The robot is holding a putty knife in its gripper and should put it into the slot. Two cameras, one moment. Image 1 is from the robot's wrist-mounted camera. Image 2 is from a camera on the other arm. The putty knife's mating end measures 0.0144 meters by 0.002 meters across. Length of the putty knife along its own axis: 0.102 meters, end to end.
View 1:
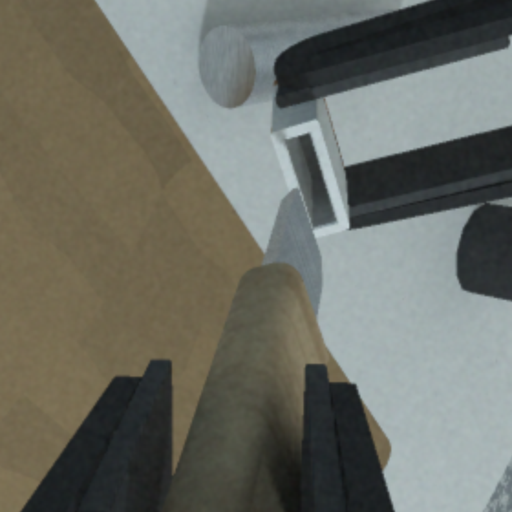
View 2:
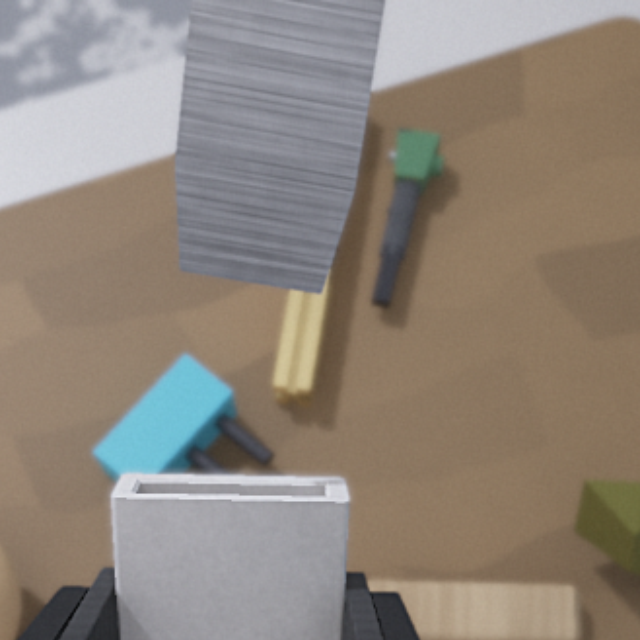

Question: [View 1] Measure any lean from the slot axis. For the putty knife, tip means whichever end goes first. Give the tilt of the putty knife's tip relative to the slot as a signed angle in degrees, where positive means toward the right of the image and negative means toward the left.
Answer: +5°

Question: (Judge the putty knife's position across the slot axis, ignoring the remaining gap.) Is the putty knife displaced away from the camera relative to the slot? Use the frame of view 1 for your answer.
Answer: No

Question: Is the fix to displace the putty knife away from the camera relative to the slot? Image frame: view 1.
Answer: Yes

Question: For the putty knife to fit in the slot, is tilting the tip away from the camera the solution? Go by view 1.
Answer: No

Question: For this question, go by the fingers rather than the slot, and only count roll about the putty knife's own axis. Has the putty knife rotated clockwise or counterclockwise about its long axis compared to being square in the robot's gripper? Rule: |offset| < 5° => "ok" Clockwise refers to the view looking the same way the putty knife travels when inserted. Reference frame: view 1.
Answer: Counterclockwise

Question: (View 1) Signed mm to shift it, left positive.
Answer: -1 mm

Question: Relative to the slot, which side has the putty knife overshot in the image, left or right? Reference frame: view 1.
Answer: Left

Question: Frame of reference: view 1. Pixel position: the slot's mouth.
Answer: [311, 182]

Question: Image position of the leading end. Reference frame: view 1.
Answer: [307, 223]

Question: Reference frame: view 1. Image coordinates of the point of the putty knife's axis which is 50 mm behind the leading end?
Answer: [269, 386]

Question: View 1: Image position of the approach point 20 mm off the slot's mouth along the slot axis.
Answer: [312, 240]

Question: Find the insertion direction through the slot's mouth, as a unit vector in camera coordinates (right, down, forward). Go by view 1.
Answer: [0.01, -0.66, 0.75]

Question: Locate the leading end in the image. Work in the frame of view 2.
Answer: [251, 282]

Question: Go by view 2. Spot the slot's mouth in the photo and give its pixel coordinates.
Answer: [232, 487]

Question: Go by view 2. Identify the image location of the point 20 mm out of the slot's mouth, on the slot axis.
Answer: [231, 244]

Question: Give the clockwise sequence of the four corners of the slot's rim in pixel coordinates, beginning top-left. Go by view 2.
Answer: [140, 479], [325, 482], [327, 495], [134, 492]

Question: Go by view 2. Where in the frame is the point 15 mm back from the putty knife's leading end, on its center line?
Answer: [278, 77]

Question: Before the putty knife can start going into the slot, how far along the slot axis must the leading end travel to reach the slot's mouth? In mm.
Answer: 17 mm

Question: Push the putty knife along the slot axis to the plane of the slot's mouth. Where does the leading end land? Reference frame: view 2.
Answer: [250, 486]

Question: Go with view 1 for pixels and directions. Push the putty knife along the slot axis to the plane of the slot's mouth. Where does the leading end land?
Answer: [306, 174]
